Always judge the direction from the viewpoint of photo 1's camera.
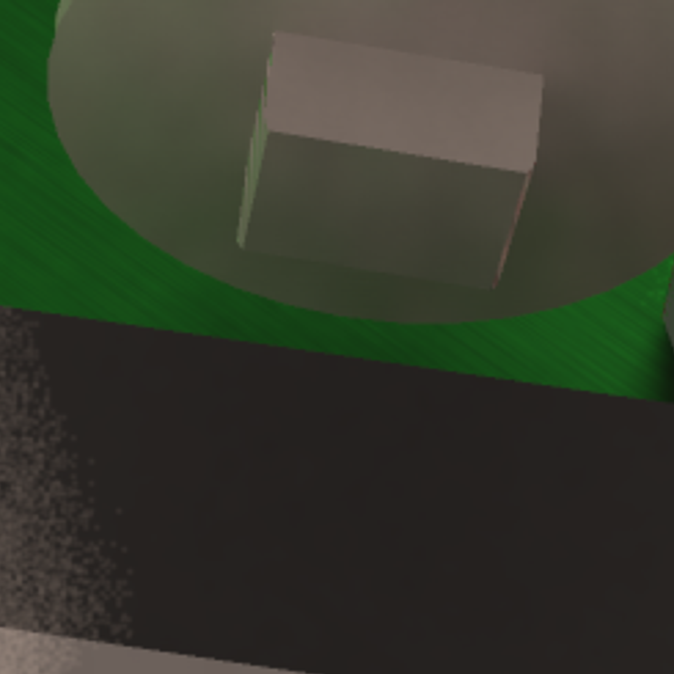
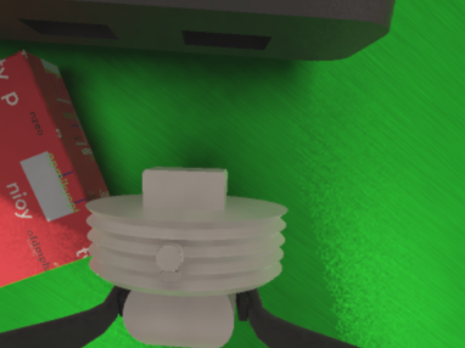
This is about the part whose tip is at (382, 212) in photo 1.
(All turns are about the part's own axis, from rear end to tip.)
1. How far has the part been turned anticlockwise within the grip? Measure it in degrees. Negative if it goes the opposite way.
-5
